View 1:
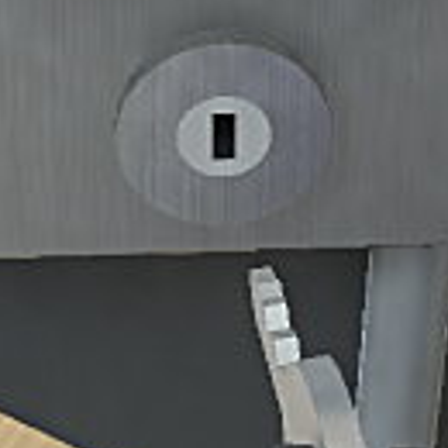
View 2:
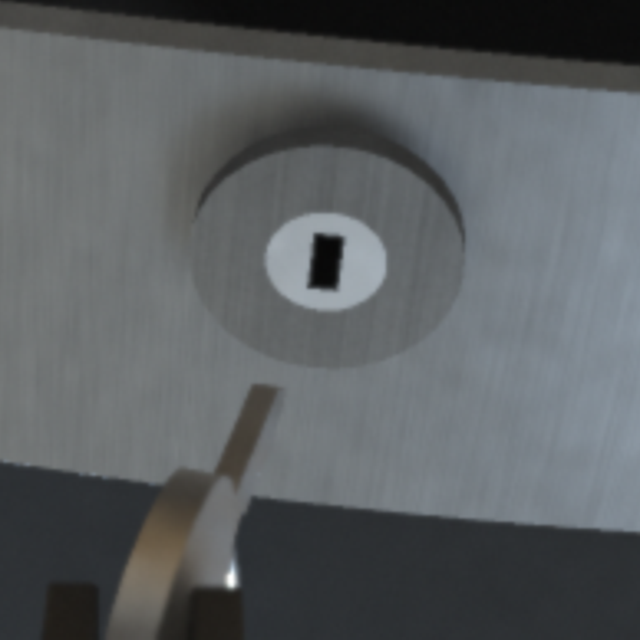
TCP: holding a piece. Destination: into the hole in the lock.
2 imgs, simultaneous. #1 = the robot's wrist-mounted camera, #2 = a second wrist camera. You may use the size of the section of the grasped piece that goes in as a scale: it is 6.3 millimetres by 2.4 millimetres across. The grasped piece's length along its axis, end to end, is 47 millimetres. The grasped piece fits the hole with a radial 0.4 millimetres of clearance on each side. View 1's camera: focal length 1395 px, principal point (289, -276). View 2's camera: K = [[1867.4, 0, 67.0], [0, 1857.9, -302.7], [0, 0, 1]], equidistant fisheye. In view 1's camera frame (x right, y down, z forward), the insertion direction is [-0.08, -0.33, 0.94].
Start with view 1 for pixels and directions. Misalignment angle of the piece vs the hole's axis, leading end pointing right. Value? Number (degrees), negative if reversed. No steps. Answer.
-8.2

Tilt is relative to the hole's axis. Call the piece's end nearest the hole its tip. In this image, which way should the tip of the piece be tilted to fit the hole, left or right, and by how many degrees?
Right, 8.2 degrees

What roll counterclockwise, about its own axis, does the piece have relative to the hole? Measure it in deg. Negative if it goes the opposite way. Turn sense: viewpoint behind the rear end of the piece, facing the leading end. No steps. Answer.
1.9

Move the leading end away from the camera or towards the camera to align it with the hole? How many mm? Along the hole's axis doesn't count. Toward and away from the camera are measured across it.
1.9 mm towards
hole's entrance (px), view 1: (223, 136)
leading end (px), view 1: (260, 275)
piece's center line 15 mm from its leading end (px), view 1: (289, 374)
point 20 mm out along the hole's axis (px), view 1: (230, 241)
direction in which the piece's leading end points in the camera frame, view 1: [-0.22, -0.33, 0.92]
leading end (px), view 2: (271, 393)
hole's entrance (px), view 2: (326, 262)
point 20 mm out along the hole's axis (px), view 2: (310, 384)
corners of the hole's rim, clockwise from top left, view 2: (313, 232), (345, 235), (337, 291), (307, 287)
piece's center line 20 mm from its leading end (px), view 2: (212, 536)
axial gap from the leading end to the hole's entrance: 23.9 mm
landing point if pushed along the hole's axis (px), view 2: (294, 245)
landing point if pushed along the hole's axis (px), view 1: (249, 146)

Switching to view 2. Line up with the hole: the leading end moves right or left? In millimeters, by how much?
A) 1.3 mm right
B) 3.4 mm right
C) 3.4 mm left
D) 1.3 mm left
B

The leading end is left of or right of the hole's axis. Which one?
left
